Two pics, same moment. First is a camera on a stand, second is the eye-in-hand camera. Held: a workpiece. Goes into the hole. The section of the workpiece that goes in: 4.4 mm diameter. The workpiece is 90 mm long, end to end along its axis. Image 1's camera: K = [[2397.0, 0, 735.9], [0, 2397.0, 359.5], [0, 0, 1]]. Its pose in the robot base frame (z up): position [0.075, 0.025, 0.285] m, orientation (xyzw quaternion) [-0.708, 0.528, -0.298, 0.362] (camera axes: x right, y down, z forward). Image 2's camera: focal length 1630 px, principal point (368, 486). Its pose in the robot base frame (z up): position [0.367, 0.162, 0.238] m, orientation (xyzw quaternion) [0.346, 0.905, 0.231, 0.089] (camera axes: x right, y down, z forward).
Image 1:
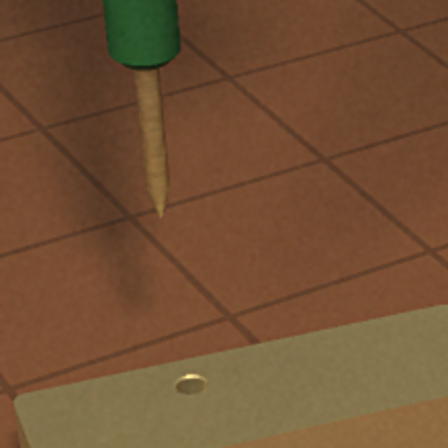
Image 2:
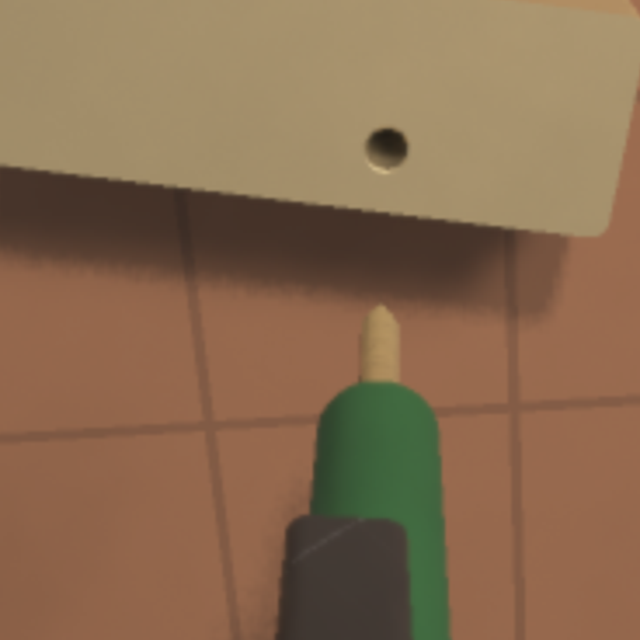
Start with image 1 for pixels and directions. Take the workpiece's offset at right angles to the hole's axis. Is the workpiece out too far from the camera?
Yes
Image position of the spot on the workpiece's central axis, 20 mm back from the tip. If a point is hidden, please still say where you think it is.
(151, 121)
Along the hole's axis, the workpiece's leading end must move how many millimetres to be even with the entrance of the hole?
31.3 mm
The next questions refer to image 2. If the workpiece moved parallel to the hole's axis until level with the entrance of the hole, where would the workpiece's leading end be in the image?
(378, 219)
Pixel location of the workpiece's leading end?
(380, 307)
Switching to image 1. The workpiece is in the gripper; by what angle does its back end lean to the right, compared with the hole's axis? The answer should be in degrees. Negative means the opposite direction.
1
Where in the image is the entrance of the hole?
(190, 384)
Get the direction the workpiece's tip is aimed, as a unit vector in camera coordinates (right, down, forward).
[-0.05, 0.83, 0.55]
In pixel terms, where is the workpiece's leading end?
(160, 217)
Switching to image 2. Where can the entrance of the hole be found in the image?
(386, 150)
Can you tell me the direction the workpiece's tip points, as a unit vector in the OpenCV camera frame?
[0.01, -0.48, 0.88]
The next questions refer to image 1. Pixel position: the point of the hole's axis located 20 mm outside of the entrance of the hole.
(181, 295)
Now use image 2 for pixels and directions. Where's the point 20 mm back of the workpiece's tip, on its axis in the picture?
(378, 377)
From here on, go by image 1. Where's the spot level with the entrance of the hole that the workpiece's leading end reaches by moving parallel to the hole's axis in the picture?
(176, 357)
